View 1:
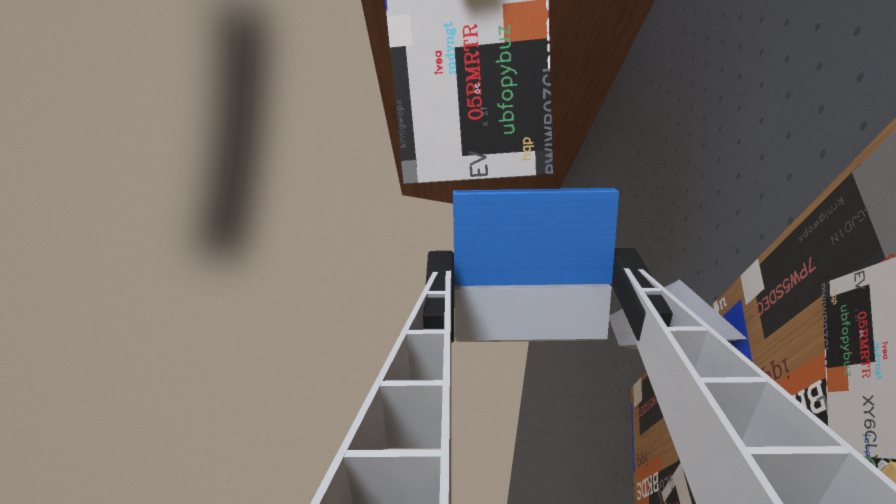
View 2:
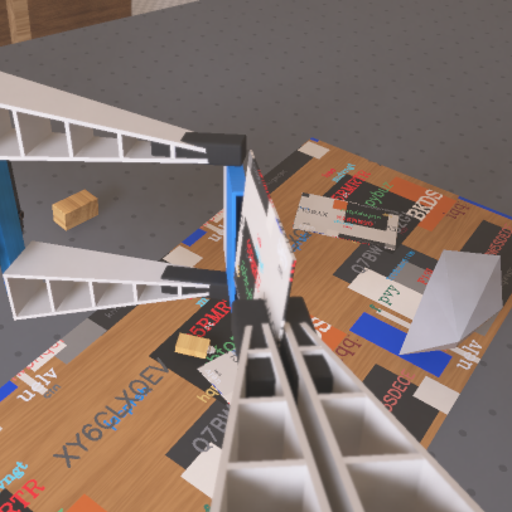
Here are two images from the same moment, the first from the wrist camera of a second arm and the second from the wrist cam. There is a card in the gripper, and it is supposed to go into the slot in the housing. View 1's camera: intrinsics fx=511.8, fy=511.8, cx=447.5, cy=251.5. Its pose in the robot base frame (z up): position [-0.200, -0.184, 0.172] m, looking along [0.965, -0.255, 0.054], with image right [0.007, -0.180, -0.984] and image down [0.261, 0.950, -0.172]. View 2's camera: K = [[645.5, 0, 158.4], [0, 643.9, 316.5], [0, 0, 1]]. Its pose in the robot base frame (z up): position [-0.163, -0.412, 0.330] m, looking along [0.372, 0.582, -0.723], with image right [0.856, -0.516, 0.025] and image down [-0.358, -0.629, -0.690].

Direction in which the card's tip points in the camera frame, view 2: [-0.01, -0.55, 0.84]
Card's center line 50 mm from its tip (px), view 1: (467, 30)
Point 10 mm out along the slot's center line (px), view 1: (535, 162)
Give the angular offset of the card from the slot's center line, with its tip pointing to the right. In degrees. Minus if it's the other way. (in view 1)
4
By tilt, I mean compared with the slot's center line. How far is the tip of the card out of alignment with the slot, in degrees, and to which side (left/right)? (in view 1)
4 degrees, right
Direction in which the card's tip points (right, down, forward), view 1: [0.08, 0.96, 0.25]
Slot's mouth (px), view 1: (534, 190)
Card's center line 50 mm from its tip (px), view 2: (260, 281)
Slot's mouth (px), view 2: (239, 257)
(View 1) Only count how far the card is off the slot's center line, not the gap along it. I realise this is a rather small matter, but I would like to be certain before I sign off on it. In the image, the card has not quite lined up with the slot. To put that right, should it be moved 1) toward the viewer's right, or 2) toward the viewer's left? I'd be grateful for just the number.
1
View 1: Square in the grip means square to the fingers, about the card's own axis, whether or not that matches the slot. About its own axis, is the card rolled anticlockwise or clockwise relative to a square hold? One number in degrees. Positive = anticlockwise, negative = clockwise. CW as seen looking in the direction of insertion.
-6
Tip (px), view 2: (242, 217)
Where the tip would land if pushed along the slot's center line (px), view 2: (241, 212)
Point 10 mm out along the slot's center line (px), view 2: (241, 270)
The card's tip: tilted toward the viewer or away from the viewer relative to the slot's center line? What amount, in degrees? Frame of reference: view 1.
Toward, 2 degrees
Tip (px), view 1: (476, 179)
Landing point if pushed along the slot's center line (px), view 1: (476, 191)
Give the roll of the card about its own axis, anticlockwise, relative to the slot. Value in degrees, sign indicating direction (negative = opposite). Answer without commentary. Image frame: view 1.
-6
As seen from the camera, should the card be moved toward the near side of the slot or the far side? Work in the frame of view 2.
far
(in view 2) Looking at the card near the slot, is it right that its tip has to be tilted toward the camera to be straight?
Yes
